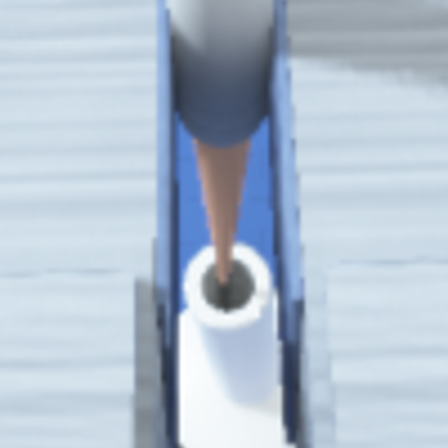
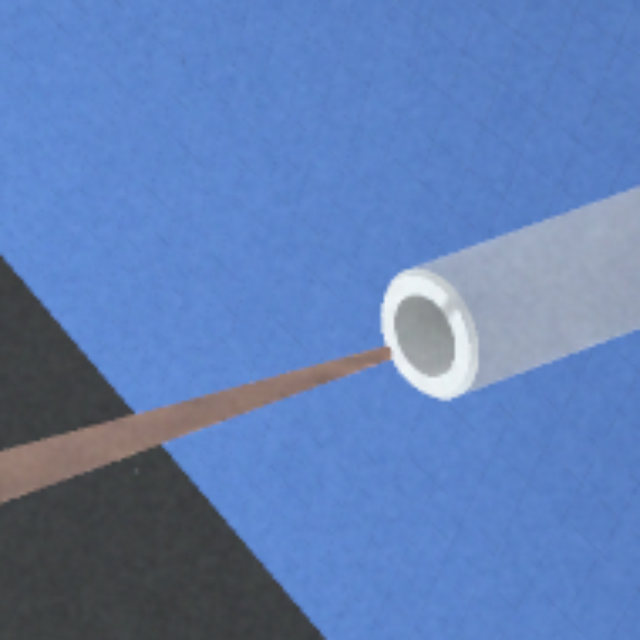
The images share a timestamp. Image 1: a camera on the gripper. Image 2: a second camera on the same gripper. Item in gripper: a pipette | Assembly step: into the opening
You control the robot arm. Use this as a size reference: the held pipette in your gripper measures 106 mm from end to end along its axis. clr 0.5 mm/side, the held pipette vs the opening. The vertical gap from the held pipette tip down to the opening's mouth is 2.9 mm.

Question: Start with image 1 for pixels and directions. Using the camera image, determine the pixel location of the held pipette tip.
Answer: (223, 279)
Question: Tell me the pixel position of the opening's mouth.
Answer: (228, 284)
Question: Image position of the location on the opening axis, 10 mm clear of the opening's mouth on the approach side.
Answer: (223, 263)
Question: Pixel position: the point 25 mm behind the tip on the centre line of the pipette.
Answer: (223, 214)
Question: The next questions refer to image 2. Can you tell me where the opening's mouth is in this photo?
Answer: (424, 336)
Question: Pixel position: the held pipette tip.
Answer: (387, 352)
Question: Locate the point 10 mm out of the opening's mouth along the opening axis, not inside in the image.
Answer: (299, 381)
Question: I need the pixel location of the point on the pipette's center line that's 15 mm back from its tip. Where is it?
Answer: (198, 413)
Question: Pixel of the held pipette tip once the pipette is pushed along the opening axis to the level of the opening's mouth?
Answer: (423, 339)
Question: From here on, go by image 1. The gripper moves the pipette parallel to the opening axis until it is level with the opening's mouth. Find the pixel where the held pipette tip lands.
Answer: (225, 285)
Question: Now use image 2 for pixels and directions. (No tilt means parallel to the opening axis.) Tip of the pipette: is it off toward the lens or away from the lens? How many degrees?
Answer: Away from the lens, 2°
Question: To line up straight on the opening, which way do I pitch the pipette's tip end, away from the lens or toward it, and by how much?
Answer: Toward the lens, 2°
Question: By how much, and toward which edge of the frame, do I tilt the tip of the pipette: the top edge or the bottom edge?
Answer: 2° toward the top edge
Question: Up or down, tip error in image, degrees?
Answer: Down 2°
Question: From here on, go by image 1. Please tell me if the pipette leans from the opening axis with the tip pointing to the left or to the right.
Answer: Left
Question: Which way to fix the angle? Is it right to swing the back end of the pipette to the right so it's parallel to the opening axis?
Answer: No
